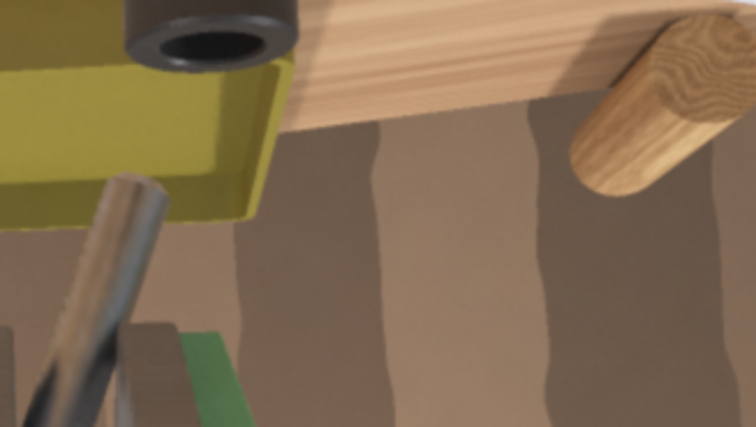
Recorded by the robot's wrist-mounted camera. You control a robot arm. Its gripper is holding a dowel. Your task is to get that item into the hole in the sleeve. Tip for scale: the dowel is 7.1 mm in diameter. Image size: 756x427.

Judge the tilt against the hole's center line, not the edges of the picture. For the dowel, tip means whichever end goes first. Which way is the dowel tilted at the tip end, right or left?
Right

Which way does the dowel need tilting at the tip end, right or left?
Left

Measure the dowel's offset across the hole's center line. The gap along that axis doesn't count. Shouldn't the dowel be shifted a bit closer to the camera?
Yes

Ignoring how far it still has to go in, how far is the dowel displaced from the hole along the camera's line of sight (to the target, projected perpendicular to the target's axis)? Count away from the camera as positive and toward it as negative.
+36.8 mm

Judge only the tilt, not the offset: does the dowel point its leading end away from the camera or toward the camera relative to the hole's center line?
away

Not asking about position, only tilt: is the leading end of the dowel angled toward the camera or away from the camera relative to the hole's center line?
away
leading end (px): x=141, y=181
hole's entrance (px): x=211, y=49
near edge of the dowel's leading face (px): x=141, y=175
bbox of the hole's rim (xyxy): [159, 32, 263, 64]
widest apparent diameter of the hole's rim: 105 px
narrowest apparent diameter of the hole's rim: 32 px
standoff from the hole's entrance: 2.2 mm
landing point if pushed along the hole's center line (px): x=141, y=161
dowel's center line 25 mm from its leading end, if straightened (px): x=149, y=421
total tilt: 20°
